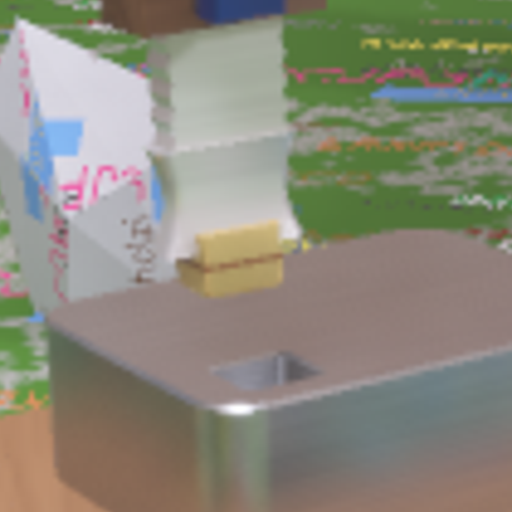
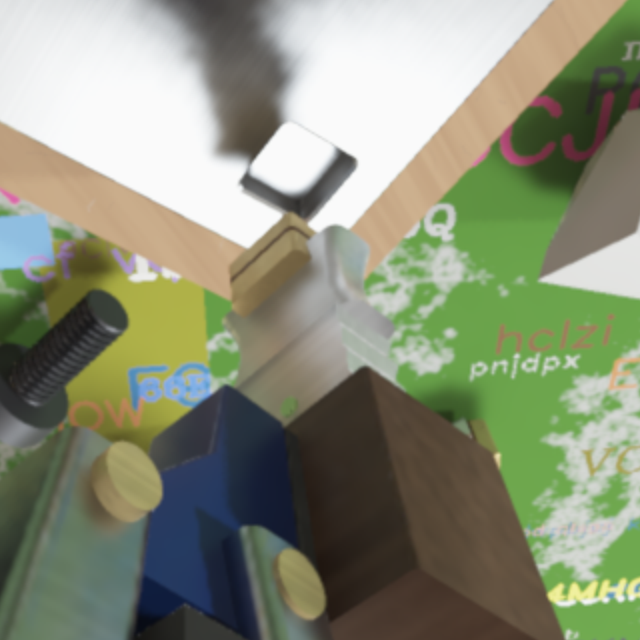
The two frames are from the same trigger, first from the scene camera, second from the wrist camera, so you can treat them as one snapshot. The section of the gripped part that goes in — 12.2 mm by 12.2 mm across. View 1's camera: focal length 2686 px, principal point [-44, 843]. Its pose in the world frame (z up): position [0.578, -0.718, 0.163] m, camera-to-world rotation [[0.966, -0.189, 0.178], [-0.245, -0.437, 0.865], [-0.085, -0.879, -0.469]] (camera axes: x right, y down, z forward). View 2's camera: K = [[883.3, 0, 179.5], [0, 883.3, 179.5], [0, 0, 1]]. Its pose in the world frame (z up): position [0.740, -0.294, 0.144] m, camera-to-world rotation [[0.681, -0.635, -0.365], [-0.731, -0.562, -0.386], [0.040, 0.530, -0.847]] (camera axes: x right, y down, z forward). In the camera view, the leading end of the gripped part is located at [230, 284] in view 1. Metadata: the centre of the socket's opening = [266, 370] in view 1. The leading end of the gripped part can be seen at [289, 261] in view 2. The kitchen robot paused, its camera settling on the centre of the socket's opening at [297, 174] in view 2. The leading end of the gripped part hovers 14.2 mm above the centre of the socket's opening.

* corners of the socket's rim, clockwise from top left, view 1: [208, 368], [281, 351], [325, 372], [250, 390]
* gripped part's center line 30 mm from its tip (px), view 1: [216, 71]
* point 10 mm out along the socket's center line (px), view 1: [264, 304]
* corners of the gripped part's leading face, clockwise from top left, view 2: [228, 265], [288, 209], [351, 256], [291, 308]
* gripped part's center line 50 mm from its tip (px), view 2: [350, 605]
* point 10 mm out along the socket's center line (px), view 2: [308, 213]
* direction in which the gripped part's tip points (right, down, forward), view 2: [0.00, -0.51, 0.86]
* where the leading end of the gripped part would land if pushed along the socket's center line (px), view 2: [275, 202]
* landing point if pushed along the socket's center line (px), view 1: [233, 378]

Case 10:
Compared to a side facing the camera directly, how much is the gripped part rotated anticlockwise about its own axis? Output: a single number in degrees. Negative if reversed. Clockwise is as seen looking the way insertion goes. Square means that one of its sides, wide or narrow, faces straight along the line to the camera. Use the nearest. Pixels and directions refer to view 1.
21

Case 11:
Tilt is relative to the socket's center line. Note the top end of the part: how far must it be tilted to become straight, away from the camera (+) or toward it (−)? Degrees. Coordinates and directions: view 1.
-2°

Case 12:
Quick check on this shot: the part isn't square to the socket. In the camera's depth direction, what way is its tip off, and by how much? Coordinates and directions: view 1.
Toward the camera, 2°

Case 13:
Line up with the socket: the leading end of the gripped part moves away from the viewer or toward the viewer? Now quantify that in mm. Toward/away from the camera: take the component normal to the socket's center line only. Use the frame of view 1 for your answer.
away, 2.8 mm

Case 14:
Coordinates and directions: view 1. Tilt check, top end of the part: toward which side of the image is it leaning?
Left

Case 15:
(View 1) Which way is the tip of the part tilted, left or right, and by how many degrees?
Right, 2 degrees

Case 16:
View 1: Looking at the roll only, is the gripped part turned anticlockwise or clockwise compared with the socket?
clockwise
